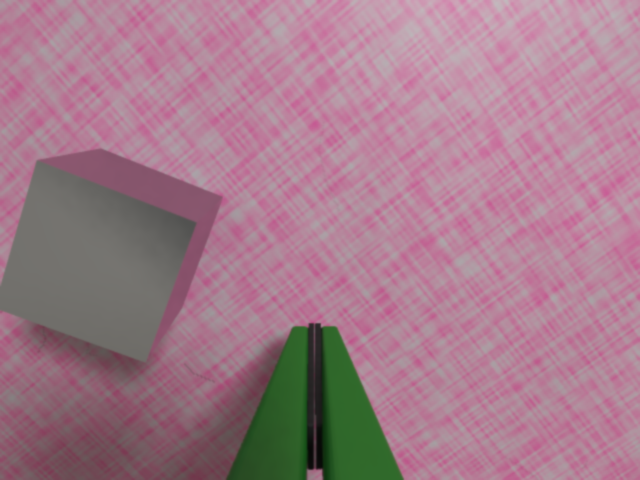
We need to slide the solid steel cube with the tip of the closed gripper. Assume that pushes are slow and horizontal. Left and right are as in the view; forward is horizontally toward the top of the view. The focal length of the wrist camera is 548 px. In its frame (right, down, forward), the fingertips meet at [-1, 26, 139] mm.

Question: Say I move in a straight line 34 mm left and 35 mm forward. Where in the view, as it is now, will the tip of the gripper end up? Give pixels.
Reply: [171, 209]

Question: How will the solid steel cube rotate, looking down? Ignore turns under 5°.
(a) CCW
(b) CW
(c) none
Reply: a

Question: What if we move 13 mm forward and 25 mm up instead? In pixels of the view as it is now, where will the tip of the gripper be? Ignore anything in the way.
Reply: [314, 334]

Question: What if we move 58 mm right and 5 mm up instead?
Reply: [548, 351]
